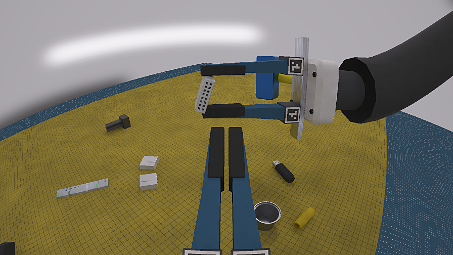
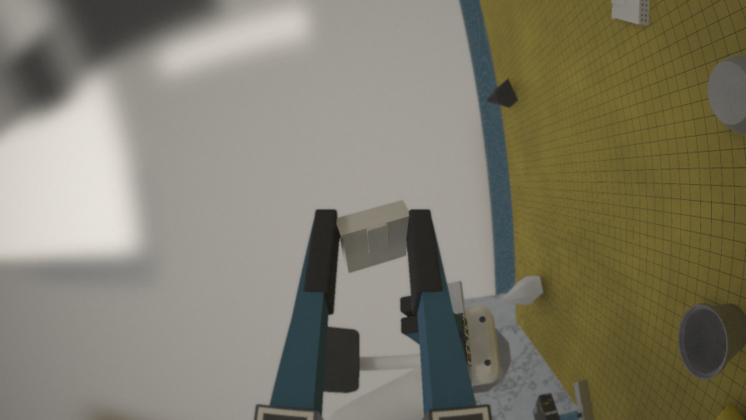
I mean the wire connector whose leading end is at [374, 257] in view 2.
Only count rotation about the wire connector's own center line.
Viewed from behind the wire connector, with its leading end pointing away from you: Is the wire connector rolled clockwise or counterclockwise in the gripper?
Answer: Counterclockwise
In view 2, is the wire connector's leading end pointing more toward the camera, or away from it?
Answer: Away
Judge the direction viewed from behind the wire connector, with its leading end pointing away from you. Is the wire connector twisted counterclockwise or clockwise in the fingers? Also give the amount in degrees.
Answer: 19 deg counterclockwise
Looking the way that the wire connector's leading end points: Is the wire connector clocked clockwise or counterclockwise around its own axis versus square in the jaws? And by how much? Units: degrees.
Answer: 19 deg counterclockwise
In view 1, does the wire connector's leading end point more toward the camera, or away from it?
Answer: Toward
